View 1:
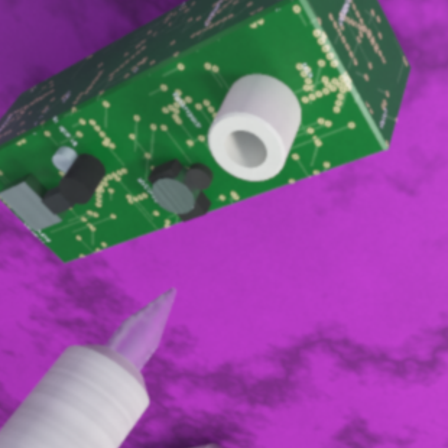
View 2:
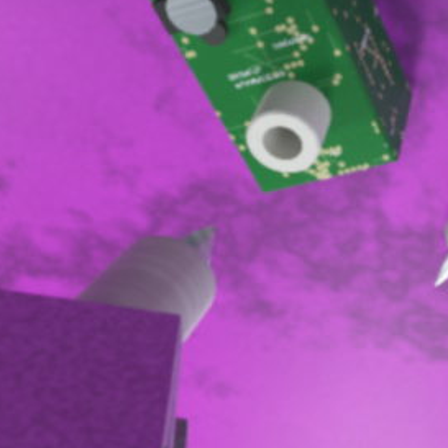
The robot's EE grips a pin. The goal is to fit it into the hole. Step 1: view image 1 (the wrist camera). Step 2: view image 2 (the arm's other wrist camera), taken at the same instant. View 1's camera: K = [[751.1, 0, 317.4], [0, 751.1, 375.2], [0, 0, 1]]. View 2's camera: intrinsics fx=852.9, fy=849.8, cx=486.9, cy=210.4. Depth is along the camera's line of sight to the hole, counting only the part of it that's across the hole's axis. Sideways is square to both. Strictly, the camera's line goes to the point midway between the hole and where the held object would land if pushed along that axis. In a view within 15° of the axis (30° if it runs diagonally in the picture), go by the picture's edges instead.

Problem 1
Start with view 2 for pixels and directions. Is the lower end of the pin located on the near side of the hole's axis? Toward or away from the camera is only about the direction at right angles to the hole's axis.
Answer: Yes
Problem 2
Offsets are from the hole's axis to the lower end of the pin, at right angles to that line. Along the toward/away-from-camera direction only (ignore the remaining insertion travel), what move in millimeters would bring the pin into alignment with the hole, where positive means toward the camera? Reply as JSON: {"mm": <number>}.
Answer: {"mm": -1}
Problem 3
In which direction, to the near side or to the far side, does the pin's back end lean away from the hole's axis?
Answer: Near side
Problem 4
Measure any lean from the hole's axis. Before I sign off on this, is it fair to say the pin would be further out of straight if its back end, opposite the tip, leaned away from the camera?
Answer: No
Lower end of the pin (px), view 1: x=174, y=289
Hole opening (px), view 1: x=245, y=149
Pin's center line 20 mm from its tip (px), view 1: x=82, y=411
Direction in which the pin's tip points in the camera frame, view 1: [0.44, -0.76, 0.48]
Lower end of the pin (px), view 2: x=212, y=227
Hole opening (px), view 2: x=282, y=143
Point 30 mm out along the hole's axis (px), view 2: x=229, y=267
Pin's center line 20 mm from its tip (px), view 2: x=148, y=301
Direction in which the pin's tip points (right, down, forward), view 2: [0.06, -0.39, 0.92]
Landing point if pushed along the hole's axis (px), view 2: x=261, y=125
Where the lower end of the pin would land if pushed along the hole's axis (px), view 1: x=231, y=166
